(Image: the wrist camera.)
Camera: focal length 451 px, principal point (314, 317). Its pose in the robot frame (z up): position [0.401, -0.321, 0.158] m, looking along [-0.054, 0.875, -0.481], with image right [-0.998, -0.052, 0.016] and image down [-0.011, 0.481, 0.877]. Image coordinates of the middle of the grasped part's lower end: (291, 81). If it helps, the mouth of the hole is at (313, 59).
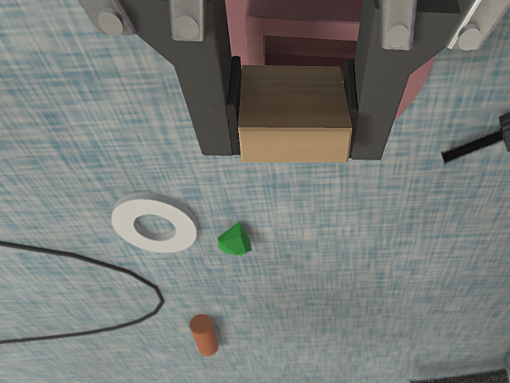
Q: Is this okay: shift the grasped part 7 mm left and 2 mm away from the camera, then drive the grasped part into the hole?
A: Not yet. That move goes the wrong way. Swing the grasped part's rear end 2.5 degrees left and 7.2 degrees away from the camera, pivoting on its leading end. Shift the grasped part 7 mm right and 2 mm away from the camera. Then push it straight in.
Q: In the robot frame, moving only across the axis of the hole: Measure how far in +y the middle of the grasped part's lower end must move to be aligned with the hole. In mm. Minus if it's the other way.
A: 2
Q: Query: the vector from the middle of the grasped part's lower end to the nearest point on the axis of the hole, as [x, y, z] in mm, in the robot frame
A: [-6.8, 1.6, 0.0]
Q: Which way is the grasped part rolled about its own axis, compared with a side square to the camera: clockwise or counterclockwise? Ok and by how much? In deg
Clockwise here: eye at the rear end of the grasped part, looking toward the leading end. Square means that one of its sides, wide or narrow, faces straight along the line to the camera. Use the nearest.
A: Clockwise, 4.0 degrees
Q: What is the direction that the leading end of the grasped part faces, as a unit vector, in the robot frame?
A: [0.04, 0.13, -0.99]
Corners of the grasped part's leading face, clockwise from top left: (244, 66), (337, 67), (335, 96), (246, 95)
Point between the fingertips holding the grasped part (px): (292, 132)
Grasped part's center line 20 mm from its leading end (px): (293, 120)
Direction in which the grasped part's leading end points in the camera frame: [-0.06, -0.81, 0.59]
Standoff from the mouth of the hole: 14 mm
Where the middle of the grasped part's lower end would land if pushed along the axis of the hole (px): (291, 53)
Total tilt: 7.6 degrees
